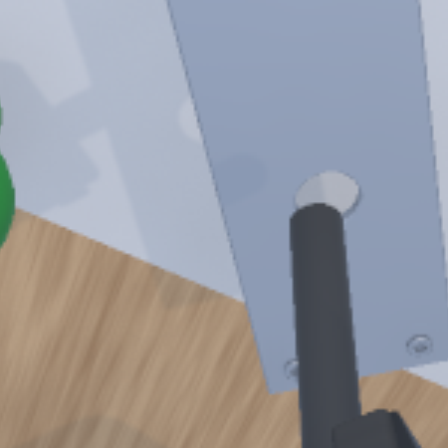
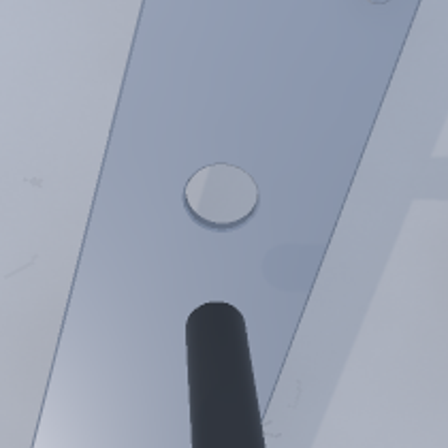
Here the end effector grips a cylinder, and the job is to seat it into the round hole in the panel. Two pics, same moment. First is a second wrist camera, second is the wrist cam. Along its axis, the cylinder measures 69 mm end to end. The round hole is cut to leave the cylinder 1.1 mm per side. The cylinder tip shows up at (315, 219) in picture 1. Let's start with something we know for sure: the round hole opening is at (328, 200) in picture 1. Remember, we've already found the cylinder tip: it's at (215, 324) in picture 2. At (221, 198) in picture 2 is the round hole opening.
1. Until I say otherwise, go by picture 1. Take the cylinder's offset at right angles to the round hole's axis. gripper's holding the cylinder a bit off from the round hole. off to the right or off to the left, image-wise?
to the left
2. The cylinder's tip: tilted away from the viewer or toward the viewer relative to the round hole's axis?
Toward
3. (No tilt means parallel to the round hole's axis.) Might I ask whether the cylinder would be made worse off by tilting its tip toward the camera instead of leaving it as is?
Yes
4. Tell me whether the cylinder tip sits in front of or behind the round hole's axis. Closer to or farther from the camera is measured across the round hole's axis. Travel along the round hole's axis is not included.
In front
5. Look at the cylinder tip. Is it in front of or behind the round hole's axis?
In front
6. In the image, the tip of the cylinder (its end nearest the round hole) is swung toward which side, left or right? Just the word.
right
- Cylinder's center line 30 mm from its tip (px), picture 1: (329, 395)
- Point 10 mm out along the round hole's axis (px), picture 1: (336, 242)
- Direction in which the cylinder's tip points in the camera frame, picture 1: [0.03, -0.80, 0.60]
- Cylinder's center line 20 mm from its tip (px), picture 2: (226, 426)
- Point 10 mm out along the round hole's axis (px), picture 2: (218, 236)
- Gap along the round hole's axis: 15.4 mm
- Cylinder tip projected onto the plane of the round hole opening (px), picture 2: (219, 258)
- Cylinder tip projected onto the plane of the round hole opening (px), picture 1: (304, 153)
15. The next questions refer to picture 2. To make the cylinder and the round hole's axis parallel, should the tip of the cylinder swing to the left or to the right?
Right
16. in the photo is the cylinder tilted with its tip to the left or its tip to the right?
left
